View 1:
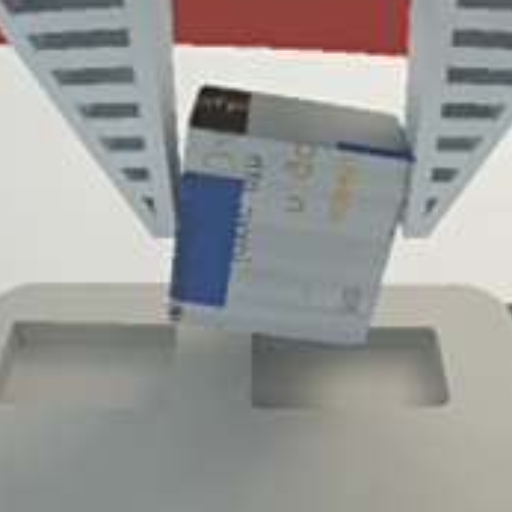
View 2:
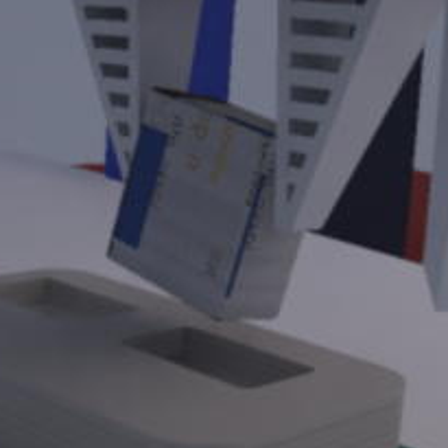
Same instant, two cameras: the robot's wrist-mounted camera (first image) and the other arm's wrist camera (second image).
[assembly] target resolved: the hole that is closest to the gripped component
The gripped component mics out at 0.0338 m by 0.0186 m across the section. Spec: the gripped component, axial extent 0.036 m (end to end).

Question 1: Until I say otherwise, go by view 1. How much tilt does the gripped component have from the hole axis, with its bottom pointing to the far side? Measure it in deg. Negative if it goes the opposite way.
-8
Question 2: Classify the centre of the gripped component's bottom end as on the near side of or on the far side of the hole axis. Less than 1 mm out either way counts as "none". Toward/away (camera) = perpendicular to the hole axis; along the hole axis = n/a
far side
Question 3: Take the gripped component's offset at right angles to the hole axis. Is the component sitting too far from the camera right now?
Yes
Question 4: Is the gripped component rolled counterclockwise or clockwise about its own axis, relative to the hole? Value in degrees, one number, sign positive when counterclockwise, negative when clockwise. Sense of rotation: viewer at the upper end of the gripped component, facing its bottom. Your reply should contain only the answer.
0
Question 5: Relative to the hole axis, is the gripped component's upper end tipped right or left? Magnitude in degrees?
right, 9 deg
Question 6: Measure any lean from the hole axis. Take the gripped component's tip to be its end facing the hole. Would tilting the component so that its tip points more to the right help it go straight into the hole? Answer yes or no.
yes
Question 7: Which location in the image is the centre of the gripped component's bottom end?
[267, 304]
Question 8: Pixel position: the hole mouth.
[347, 365]
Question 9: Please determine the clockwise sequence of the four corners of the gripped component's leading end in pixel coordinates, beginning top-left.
[181, 265], [352, 288], [360, 346], [169, 321]
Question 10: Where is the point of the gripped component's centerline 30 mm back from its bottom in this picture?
[296, 150]
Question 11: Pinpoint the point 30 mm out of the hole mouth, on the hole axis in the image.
[358, 234]
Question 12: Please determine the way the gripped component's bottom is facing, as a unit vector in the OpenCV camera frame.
[-0.17, 0.84, 0.51]
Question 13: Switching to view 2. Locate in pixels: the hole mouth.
[214, 355]
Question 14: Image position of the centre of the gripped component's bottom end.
[189, 287]
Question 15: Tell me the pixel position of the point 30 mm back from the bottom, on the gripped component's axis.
[231, 142]
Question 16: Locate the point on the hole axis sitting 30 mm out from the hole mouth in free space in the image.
[225, 196]
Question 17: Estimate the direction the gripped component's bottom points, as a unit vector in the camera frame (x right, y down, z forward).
[-0.27, 0.92, 0.28]
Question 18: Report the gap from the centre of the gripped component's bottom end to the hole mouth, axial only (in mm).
9.0 mm
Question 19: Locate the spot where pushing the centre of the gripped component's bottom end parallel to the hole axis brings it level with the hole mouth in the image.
[186, 331]
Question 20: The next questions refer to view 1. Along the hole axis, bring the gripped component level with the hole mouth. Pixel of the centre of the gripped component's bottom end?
[268, 339]
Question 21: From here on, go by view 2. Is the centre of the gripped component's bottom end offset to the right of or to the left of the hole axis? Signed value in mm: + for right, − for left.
-5.6
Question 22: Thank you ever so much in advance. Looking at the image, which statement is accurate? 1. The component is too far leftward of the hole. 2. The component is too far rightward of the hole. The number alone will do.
1
